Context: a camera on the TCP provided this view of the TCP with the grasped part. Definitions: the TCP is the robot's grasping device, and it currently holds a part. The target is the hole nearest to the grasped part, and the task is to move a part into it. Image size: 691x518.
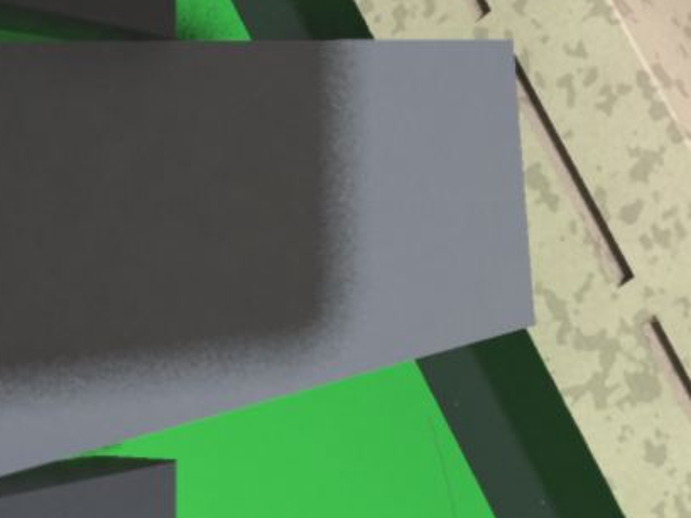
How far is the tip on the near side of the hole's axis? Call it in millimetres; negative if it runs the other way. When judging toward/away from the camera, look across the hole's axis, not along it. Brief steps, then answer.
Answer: Tip at (516, 183), hole at (563, 166)
Gap along the axis ≈ 12.6 mm
Pushed straight in, it lands at (576, 181)
Its miss has a component of 12.6 px to the near side
Scale that way ≈ 6.87 px/mm
Offset = 12.6 / 6.87 = 1.8 mm
Answer: +1.8

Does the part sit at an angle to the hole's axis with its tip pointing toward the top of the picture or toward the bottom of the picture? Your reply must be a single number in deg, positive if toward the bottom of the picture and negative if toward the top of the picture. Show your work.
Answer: Tip at (516, 183)
50 mm back along its center line: (137, 238)
If it were straight, that would be at (165, 197)
The difference has a component of 40.4 px toward the bottom of the picture
At about 11.83 px/mm, that's 40.4 / 11.83 = 3.4 mm
Its back end leans asin(3.4 / 50) = 4° that way, so its tip points toward the top of the picture
Answer: -4

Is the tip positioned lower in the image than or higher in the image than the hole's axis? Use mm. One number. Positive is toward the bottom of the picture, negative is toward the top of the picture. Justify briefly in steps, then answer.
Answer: Tip at (516, 183), hole at (563, 166)
Gap along the axis ≈ 12.6 mm
Pushed straight in, it lands at (576, 181)
Its miss has a component of 15.9 px toward the bottom of the picture
Scale that way ≈ 8.04 px/mm
Offset = 15.9 / 8.04 = 2.0 mm
Answer: +2.0

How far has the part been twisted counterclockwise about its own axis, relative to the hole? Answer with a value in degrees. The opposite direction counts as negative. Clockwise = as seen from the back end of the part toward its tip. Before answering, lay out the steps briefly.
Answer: Across its tip, its midline runs from (505, 39) to (528, 324)
Matched to the hole, that would run from (450, 63) to (584, 307)
So it's rolled about 30° clockwise
Answer: -30

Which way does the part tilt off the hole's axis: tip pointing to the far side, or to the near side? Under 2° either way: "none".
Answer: near side

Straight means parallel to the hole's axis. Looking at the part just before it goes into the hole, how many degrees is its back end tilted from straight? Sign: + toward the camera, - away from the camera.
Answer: -4°
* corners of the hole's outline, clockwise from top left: (493, 58), (510, 45), (635, 277), (617, 288)
